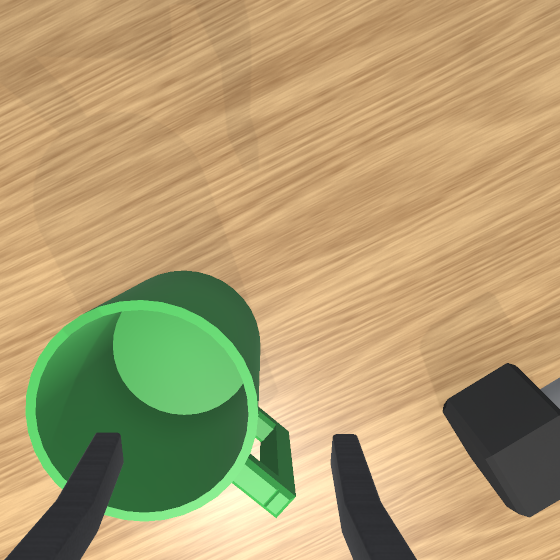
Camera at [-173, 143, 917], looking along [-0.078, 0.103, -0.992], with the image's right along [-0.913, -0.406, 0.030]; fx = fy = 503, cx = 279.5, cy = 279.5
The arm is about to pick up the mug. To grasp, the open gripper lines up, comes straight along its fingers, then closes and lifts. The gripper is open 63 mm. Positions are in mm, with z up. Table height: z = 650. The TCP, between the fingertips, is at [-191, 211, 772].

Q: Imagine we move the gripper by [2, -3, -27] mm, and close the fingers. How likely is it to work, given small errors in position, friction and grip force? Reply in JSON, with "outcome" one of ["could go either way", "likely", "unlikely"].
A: {"outcome": "could go either way"}

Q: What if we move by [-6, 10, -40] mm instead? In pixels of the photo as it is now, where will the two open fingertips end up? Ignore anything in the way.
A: [157, 429] and [321, 430]

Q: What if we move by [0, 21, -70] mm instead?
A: [149, 417] and [291, 418]

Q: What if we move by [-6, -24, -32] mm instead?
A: [186, 355] and [361, 357]
